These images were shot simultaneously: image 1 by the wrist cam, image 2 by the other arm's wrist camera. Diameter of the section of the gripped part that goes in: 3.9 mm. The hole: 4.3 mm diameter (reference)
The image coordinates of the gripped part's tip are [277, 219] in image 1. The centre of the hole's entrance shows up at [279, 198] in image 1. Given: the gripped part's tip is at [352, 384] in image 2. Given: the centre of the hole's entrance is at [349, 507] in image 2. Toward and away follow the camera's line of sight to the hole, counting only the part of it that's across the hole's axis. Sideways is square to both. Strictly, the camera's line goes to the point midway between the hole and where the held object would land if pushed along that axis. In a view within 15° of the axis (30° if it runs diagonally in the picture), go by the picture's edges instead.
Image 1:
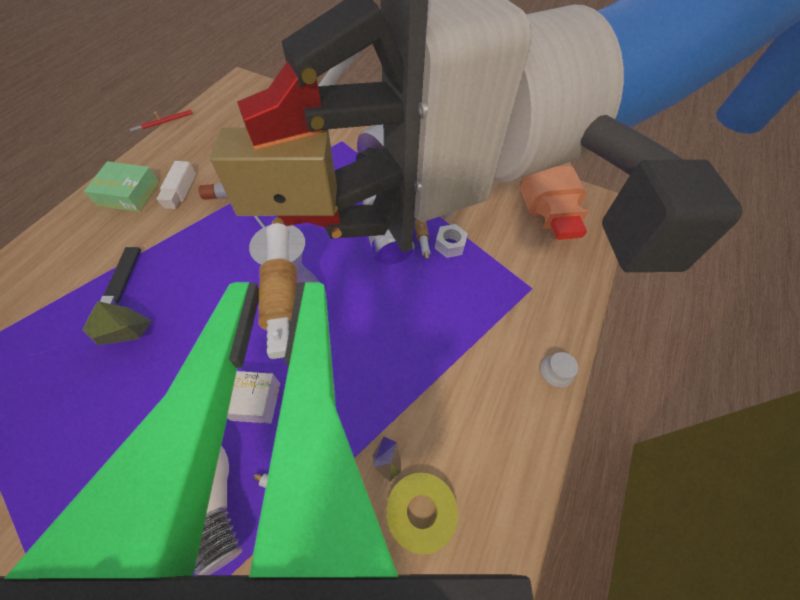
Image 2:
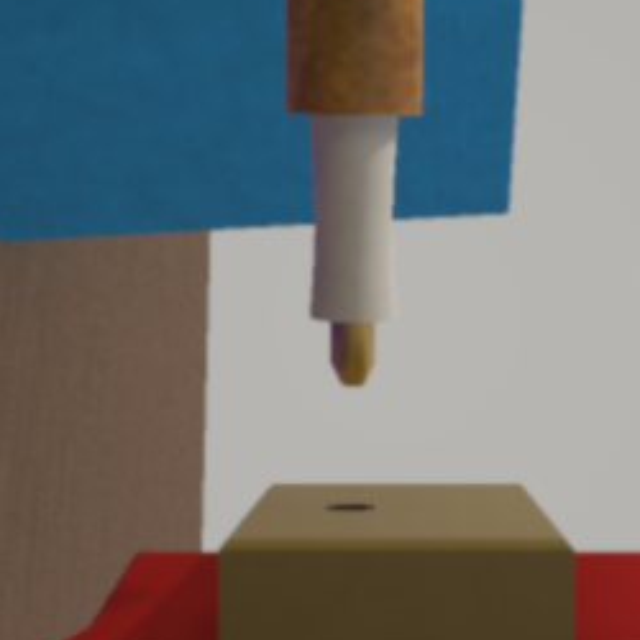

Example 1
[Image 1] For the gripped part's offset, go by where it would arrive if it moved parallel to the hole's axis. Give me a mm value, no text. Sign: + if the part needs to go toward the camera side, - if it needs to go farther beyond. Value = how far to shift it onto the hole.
-1
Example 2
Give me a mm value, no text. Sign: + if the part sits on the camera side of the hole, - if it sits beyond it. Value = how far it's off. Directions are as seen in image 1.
1
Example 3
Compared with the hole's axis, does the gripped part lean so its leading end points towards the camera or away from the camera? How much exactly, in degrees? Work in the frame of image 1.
4° away
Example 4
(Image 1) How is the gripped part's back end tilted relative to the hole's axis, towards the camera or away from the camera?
towards
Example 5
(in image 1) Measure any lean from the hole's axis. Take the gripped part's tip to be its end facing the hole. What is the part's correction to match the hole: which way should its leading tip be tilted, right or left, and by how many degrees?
Right, 8 degrees
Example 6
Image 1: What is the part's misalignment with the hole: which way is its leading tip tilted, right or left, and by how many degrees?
Left, 8 degrees
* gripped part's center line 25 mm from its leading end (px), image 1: [278, 274]
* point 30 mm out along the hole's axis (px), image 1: [265, 262]
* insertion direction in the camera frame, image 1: [-0.02, -0.84, 0.54]
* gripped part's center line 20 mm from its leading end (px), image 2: [353, 153]
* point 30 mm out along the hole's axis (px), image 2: [350, 166]
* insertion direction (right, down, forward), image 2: [0.00, 1.00, -0.01]
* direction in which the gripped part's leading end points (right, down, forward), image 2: [-0.01, 0.99, 0.15]
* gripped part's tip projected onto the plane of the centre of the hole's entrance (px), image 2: [352, 509]
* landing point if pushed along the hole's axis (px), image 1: [282, 198]
